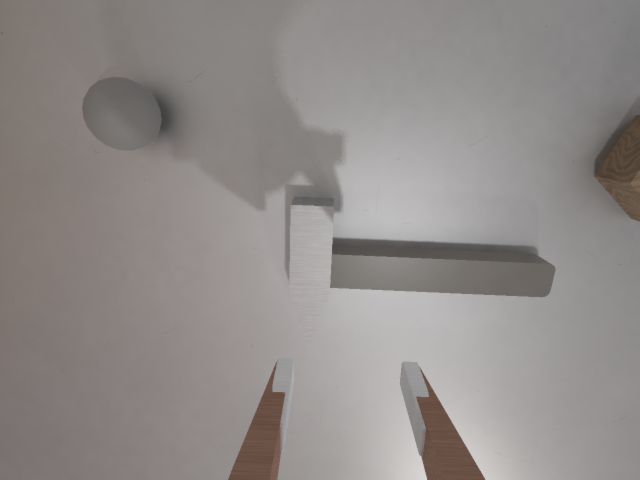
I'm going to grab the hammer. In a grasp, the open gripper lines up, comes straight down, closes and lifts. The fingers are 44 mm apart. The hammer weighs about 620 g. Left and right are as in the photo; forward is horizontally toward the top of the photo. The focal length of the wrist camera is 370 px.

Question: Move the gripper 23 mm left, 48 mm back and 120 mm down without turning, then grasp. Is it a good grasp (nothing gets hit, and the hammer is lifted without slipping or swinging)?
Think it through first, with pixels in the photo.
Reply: Open fingertips: (279, 323) and (337, 324)
Their height above the table: 17 mm
Way in: clear.
The fingers overlap it by 11 mm from their tips.
Width at the pads: 12 mm
Once gripped, the pads press on it about 15° from head-on.
Weight: about 620 g
Center of mass: (322, 262), 50 mm horizontally from the middle of where it's gripped
That's more twist than the pads can resist.
Answer: No.

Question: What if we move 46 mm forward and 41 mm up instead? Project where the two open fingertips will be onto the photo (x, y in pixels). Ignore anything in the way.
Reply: (276, 321) and (439, 326)

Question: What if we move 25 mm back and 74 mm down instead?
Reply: (305, 329) and (375, 331)

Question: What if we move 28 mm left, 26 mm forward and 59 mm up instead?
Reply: (156, 430) and (337, 436)

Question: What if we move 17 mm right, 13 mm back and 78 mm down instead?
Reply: (333, 309) and (403, 311)

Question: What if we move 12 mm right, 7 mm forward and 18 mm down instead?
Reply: (323, 331) and (421, 334)

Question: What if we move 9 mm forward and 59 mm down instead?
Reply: (303, 289) and (381, 291)

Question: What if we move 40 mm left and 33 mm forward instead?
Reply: (189, 295) and (302, 298)

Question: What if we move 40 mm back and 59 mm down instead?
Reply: (304, 363) and (377, 365)
